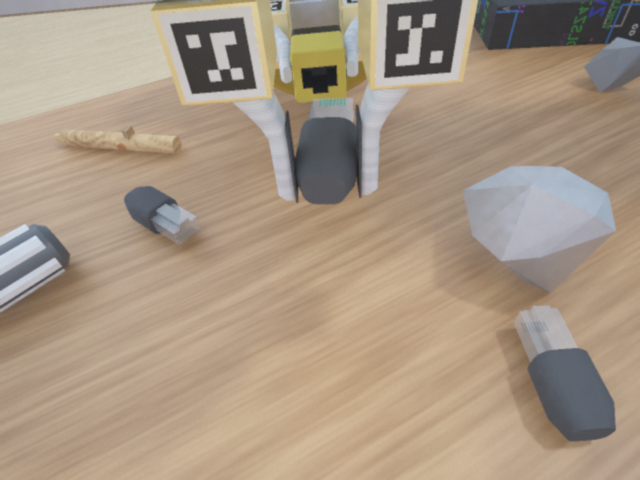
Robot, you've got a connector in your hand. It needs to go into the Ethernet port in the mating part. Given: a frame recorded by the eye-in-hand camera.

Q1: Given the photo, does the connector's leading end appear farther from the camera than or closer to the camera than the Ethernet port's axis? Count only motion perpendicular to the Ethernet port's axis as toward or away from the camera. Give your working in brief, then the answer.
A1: Tip at (333, 108), Ethernet port at (319, 77)
Gap along the axis ≈ 26.6 mm
Pushed straight in, it lands at (329, 70)
Its miss has a component of 6.0 px closer to the camera
Scale that way ≈ 2.89 px/mm
Offset = 6.0 / 2.89 = 2.1 mm
Answer: closer
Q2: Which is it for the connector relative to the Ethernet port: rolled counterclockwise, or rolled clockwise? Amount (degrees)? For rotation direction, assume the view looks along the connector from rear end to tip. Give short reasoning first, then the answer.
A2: Across its tip, its midline runs from (314, 108) to (353, 107)
Matched to the Ethernet port, that would run from (314, 108) to (353, 107)
So it's rolled about 0°
Answer: 0°
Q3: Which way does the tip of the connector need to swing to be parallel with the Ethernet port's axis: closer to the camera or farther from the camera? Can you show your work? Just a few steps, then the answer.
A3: Tip at (333, 108)
30 mm back along its center line: (325, 174)
If it were straight, that would be at (340, 168)
The difference has a component of 5.4 px farther from the camera
At about 3.33 px/mm, that's 5.4 / 3.33 = 1.6 mm
Its rear end leans asin(1.6 / 30) = 3° that way, so its tip points closer to the camera
Answer: farther
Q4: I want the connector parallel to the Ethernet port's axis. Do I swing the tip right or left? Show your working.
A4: Tip at (333, 108)
30 mm back along its center line: (325, 174)
If it were straight, that would be at (340, 168)
The difference has a component of 15.7 px left
At about 4.08 px/mm, that's 15.7 / 4.08 = 3.8 mm
Its rear end leans asin(3.8 / 30) = 7° that way, so its tip points right
Answer: left
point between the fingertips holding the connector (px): (328, 190)
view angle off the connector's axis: 32°
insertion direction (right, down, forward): [-0.03, -0.72, 0.70]
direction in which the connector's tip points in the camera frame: [0.09, -0.76, 0.65]
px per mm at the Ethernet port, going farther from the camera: 2.9
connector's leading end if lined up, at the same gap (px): (322, 115)
